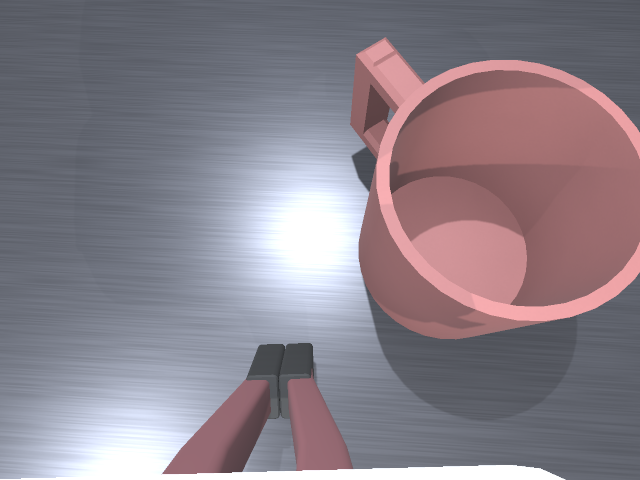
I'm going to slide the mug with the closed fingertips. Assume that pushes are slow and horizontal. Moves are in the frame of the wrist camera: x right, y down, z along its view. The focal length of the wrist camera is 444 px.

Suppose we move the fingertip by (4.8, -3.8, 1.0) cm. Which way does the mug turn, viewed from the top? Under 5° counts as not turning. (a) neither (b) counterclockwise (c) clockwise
a
